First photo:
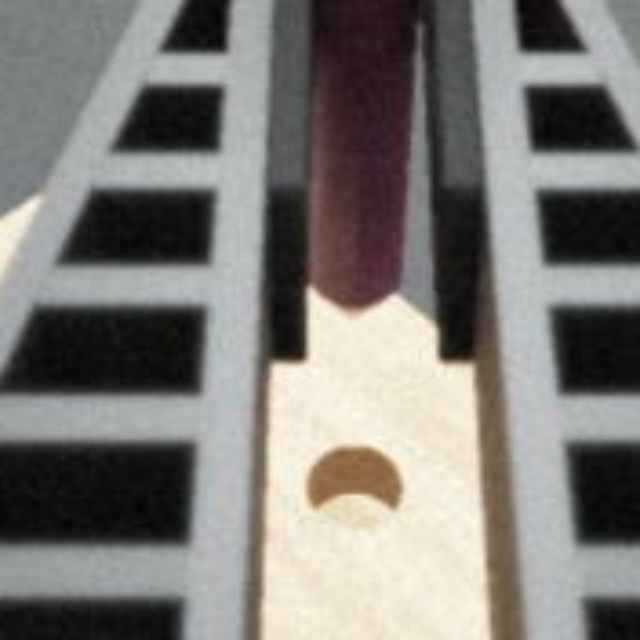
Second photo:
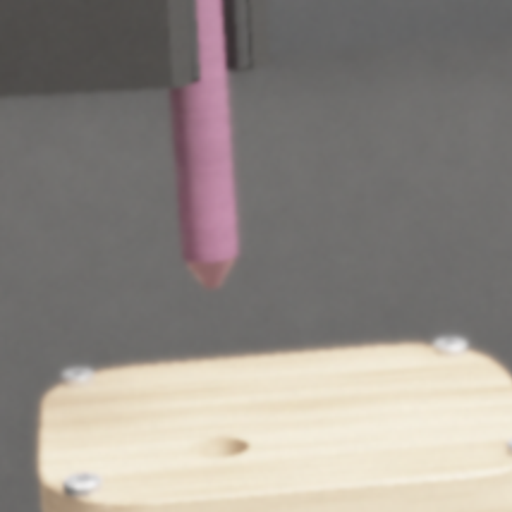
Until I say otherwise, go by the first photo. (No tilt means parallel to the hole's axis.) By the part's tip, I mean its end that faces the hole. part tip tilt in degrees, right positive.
-1.6
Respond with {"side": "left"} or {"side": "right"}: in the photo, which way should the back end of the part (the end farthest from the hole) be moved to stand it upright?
{"side": "left"}
